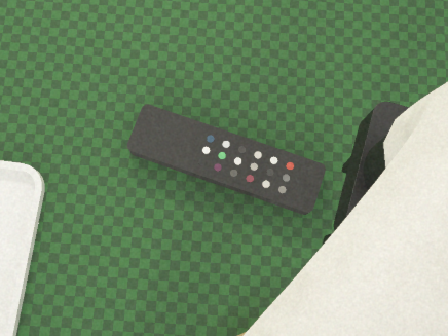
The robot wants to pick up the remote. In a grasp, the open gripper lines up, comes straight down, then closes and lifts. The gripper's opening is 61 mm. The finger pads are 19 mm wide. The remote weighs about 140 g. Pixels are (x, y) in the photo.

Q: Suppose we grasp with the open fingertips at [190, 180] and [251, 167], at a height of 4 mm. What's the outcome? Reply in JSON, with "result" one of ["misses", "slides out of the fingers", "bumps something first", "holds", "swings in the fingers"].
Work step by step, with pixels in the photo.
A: Way in: a finger hits the remote at [255, 174].
Answer: {"result": "bumps something first"}
